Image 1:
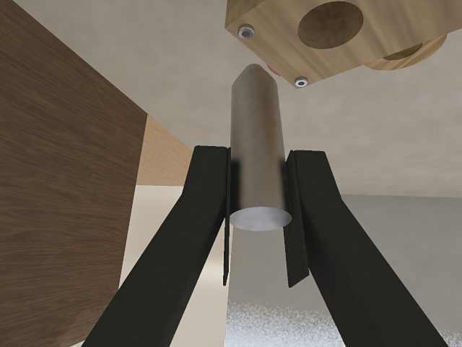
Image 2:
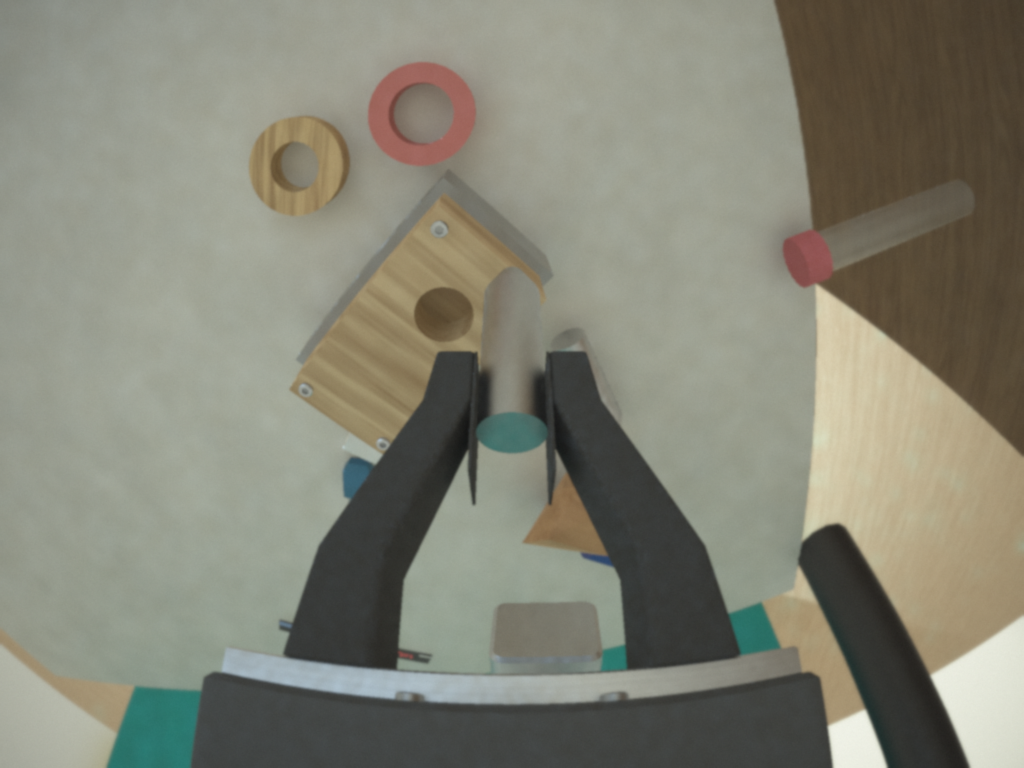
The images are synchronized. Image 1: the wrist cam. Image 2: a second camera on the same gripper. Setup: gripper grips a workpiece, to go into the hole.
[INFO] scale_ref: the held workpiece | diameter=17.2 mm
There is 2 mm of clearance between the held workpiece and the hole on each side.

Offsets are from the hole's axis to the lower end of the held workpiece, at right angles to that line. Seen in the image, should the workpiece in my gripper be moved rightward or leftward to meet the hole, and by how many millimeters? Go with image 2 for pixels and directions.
Leftward, 22.3 mm
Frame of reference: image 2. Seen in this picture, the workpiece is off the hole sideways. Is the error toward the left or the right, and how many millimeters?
Toward the right, 22.3 mm
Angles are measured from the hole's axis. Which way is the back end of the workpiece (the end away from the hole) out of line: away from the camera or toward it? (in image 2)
Away from the camera
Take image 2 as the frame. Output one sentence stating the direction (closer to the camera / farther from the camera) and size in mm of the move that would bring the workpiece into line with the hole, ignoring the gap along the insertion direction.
Move it 18.4 mm farther from the camera.
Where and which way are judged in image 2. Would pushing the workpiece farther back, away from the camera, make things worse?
No
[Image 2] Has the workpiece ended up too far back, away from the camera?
No
